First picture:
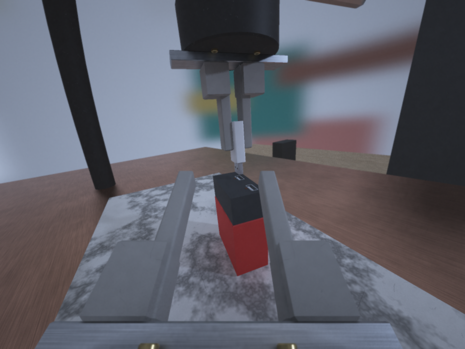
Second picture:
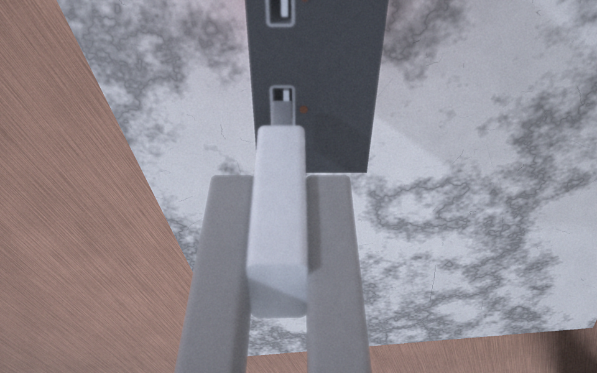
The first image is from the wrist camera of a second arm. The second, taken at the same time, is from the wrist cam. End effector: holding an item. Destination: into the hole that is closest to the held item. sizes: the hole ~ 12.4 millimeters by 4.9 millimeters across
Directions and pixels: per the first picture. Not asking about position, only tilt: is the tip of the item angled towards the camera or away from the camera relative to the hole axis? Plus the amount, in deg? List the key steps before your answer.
If it were straight, the item would be seen about 72° from end-on
It's seen about 72° from end-on
Its rear end leans 72 - 72 = 0°
Answer: 0°

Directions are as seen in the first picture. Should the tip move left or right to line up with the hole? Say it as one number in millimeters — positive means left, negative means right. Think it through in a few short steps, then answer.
Tip at (239, 172), hole at (239, 177)
Gap along the axis ≈ 5.3 mm
Pushed straight in, it lands at (239, 177)
Its miss has a component of 0.1 px left
Scale that way ≈ 0.98 px/mm
Offset = 0.1 / 0.98 = 0.1 mm
Answer: -0.1

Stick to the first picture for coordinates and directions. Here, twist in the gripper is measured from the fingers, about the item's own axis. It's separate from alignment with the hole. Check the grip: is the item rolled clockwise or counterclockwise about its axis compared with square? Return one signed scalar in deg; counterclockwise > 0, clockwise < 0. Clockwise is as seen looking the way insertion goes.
0

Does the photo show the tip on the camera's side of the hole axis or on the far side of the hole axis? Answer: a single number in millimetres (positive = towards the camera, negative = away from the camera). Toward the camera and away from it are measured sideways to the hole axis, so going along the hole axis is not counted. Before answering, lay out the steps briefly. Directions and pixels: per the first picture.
The first picture: tip at (239, 172), hole at (239, 177)
The second picture: tip at (282, 121), hole at (282, 109)
Let g be the gap along the axis, d the offset away from the first picture's camera, and s the offset to the right in the first picture
s ≈ -0.1 mm
In the first picture it looks 4.9 mm out along the axis: 0.94 g + 0.34 d = 4.9
In the second picture it looks 2.9 mm out along the axis: 0.57 g + 0.79 d - 0.24 s = 2.9
Solving: g = 5.3 mm, d = -0.2 mm
Answer: 0.2
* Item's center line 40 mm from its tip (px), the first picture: (236, 132)
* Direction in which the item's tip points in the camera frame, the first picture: [0.08, 0.95, 0.31]
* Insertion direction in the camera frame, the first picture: [0.08, 0.95, 0.31]
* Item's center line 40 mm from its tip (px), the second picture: (279, 249)
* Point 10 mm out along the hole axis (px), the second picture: (281, 133)
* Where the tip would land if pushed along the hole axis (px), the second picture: (283, 108)

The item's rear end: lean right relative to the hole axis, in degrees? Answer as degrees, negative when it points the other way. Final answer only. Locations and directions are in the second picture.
0
